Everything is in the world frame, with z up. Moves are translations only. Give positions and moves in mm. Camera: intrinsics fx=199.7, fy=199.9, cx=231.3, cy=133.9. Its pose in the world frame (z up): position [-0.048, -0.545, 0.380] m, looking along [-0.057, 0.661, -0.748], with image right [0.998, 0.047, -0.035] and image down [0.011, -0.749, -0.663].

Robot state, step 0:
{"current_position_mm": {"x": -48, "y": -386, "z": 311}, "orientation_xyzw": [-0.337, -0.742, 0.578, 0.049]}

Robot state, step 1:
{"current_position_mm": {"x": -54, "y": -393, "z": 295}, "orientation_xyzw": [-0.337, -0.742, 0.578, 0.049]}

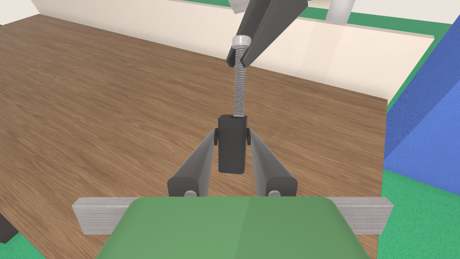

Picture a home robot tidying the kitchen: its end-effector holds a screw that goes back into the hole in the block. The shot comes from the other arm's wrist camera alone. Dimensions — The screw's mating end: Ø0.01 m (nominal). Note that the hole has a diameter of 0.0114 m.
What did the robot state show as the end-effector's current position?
{"x": -54, "y": -393, "z": 295}
